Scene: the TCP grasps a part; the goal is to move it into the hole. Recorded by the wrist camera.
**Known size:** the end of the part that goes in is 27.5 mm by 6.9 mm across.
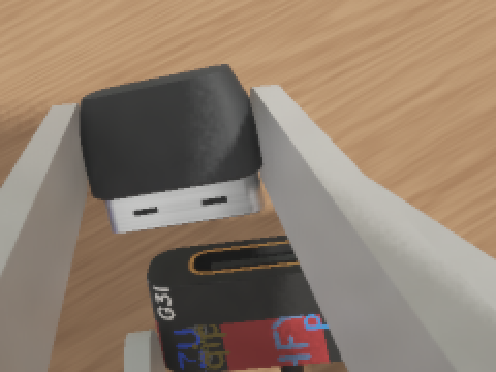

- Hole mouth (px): (270, 254)
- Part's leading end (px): (187, 217)
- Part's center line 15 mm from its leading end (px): (166, 132)
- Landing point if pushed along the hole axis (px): (200, 281)

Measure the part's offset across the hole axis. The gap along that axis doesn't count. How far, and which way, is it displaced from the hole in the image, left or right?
13.1 mm left

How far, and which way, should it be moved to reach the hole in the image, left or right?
13.1 mm right

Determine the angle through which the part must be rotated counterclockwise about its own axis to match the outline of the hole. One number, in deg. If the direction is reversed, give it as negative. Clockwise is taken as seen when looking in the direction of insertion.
4

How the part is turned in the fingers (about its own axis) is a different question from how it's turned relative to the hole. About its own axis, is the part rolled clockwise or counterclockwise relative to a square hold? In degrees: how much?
12° clockwise

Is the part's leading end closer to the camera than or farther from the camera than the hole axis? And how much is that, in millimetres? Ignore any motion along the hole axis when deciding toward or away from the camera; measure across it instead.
5.7 mm closer

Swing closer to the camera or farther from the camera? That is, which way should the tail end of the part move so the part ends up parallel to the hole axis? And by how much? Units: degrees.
5° closer

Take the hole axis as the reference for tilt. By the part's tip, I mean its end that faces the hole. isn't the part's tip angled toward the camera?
yes

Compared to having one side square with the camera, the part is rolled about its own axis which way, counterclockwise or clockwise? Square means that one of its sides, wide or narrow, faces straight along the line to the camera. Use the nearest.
Clockwise
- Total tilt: 5°
